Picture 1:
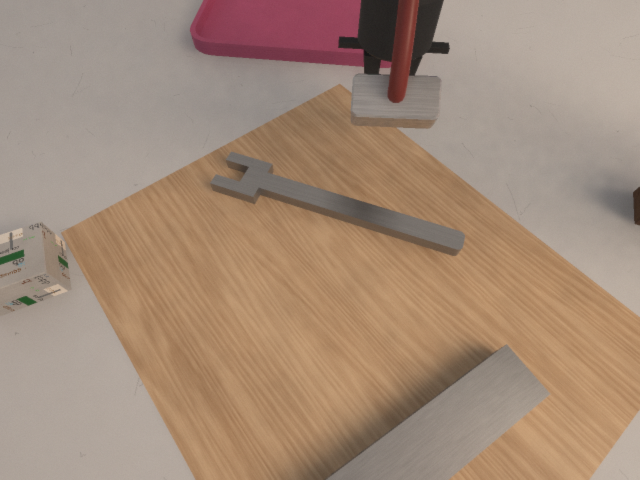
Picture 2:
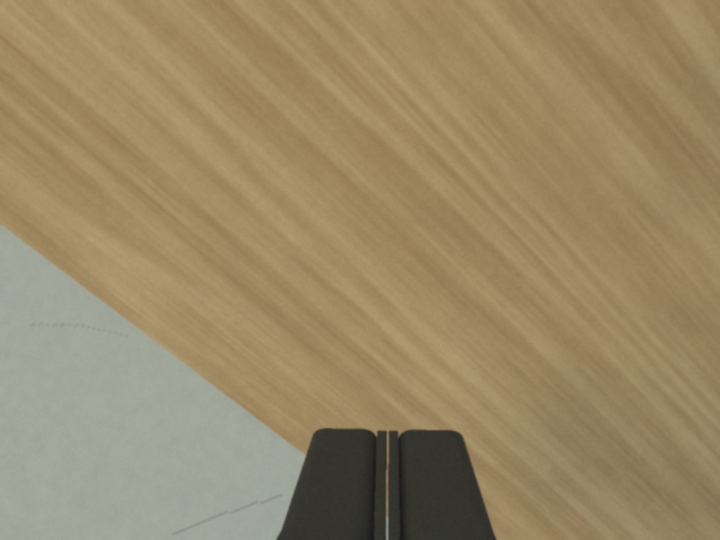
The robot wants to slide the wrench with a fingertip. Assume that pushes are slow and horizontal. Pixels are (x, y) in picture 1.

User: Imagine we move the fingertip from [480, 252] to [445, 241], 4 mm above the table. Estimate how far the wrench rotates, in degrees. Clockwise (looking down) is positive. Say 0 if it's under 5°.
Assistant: 0
